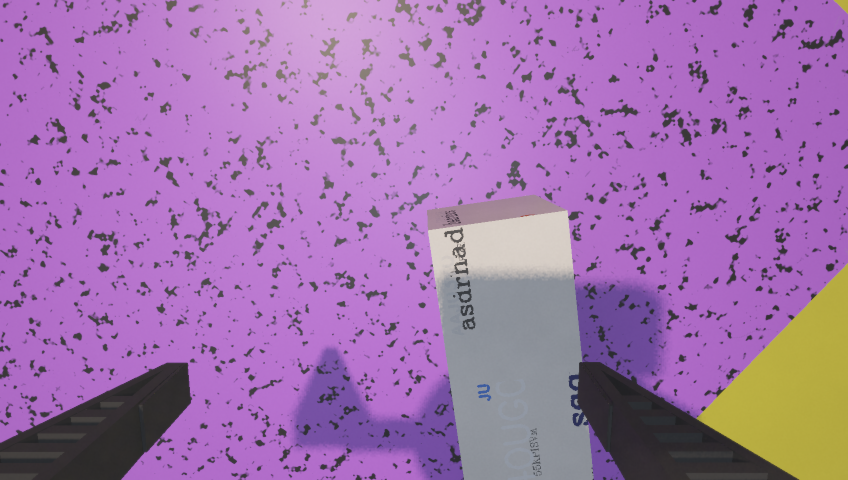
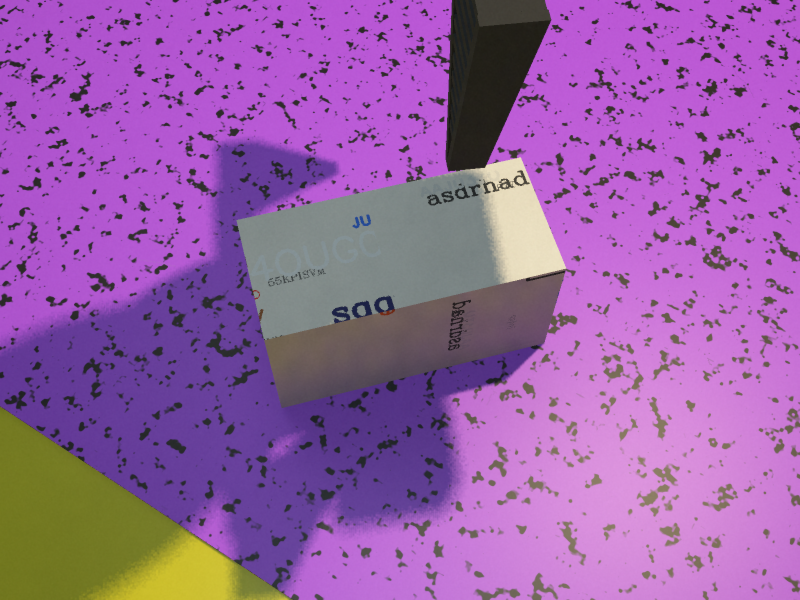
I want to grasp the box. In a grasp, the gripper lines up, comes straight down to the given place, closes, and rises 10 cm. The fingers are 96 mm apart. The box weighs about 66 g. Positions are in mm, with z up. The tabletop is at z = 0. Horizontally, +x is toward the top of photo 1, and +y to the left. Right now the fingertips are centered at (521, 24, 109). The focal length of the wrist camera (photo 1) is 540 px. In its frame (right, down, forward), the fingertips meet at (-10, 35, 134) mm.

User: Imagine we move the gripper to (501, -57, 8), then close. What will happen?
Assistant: A finger hits the box on the way in.

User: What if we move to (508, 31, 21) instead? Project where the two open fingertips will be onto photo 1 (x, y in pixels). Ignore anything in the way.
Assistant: (266, 316) and (498, 316)

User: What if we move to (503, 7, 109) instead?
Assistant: (260, 447) and (639, 446)
